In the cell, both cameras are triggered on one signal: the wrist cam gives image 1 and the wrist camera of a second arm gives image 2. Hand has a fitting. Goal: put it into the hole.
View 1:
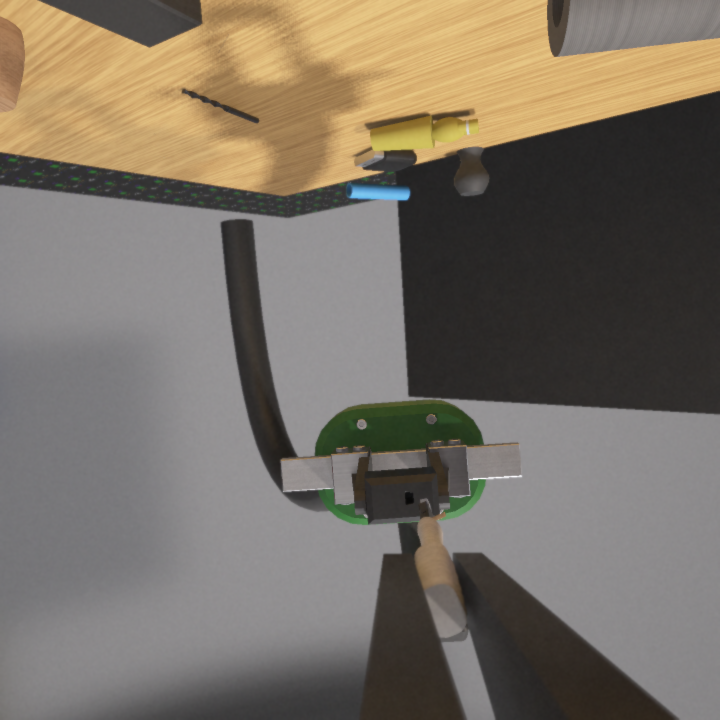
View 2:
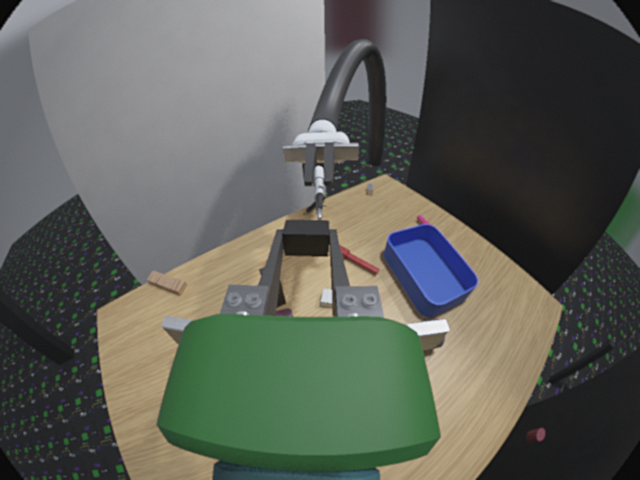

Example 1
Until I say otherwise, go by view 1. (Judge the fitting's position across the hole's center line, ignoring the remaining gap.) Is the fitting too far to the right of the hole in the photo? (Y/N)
Y
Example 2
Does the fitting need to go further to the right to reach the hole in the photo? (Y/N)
N
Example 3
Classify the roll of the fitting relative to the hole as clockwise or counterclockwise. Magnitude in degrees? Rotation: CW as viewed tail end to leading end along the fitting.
counterclockwise, 20°
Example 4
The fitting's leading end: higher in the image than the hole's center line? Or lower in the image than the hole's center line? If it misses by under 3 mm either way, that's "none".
none
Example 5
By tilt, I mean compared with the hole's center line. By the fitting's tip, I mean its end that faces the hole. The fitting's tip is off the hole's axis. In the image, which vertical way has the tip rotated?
Up
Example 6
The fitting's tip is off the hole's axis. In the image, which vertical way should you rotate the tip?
Down
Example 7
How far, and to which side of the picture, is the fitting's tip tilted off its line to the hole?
3° to the right
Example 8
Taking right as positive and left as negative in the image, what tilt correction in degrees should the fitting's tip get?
-3°
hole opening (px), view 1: x=409, y=498
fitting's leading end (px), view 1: x=425, y=504
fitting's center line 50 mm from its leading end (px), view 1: x=434, y=561
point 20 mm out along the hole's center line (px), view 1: x=413, y=512
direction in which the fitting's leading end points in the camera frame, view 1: [0.07, -0.02, 1.00]
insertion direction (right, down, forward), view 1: [0.02, 0.01, 1.00]
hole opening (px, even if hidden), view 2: x=311, y=229
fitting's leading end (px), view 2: x=319, y=219
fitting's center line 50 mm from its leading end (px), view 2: x=318, y=184
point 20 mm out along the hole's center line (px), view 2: x=313, y=212
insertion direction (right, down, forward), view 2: [-0.04, 0.63, -0.78]
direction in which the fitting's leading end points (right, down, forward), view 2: [0.01, 0.65, -0.76]
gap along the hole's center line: 13.2 mm
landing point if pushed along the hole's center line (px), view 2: x=319, y=231
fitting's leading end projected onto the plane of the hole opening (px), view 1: x=421, y=494
